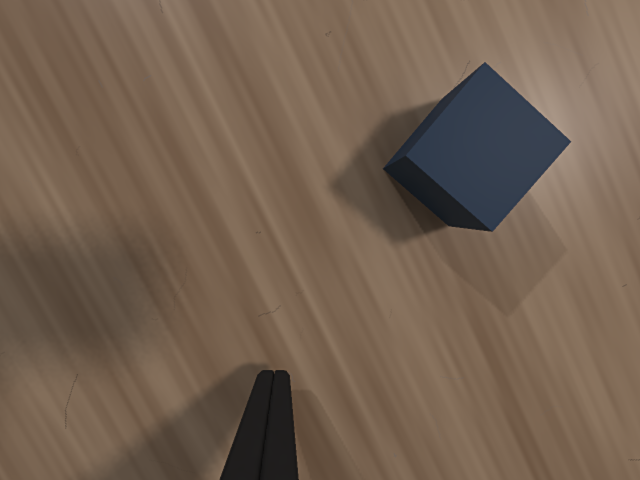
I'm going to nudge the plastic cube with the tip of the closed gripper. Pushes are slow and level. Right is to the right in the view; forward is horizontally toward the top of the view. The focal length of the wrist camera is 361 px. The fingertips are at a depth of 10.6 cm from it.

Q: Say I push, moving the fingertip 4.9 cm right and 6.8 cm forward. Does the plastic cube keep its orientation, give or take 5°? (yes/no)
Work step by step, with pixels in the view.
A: The push goes from [274, 373] to [448, 138].
In the view, it goes mostly up.
The center of mass is at [464, 157]. Projected to the push's height, it's at [458, 159].
The push's line passes left of the center of mass.
Pushing up, left of the center of mass, turns it clockwise.
Answer: no
